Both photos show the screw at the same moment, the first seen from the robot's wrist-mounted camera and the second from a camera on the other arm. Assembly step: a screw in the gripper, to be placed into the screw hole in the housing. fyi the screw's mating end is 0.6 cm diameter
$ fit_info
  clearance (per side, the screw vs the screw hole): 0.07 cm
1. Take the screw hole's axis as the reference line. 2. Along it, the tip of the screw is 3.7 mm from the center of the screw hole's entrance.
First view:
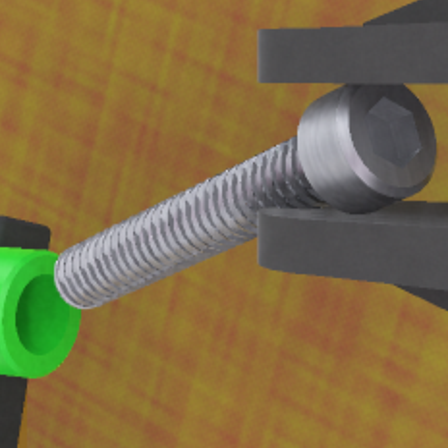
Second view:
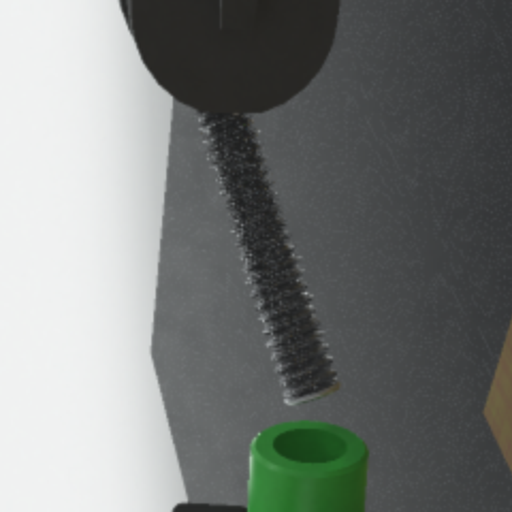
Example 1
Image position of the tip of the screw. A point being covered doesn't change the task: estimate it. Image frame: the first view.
(80, 278)
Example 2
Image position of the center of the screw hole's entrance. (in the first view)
(43, 314)
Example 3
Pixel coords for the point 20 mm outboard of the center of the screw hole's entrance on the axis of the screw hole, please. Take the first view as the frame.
(222, 332)
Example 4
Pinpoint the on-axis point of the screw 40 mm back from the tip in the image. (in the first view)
(355, 150)
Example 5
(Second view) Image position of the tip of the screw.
(313, 395)
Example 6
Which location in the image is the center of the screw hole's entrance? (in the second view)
(310, 445)
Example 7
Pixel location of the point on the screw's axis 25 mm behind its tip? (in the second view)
(236, 153)
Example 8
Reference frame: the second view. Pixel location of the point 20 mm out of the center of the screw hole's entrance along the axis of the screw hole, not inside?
(321, 251)
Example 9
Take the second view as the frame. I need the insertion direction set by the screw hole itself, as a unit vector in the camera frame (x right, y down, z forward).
[-0.06, 0.95, 0.32]
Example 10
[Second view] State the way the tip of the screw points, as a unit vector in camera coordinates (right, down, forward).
[0.30, 0.95, 0.06]
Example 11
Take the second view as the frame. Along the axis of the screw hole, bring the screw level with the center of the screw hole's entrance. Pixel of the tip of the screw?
(311, 429)
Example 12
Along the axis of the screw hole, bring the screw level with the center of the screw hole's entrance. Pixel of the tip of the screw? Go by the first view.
(49, 276)
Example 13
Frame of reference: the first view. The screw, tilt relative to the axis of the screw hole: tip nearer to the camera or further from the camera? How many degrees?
Further, 21°
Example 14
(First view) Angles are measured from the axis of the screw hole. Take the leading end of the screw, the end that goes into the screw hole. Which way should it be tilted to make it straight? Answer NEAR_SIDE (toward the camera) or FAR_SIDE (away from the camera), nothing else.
NEAR_SIDE
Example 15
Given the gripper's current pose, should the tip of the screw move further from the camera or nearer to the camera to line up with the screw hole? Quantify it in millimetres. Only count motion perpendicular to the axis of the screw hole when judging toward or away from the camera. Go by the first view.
Nearer, 0.3 mm
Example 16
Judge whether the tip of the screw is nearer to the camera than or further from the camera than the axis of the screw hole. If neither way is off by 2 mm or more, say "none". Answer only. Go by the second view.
Further
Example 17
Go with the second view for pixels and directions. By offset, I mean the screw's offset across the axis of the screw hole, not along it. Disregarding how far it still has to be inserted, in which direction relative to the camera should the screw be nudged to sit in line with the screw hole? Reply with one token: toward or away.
toward
